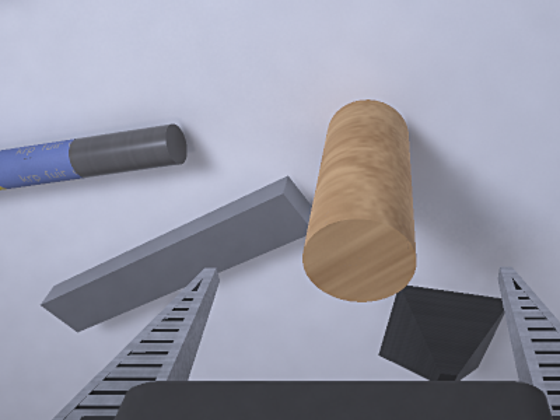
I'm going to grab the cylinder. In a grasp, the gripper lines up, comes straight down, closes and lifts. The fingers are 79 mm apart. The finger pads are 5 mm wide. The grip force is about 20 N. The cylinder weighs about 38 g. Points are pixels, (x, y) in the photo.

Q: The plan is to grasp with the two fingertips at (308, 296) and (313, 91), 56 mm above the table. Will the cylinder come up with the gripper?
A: No
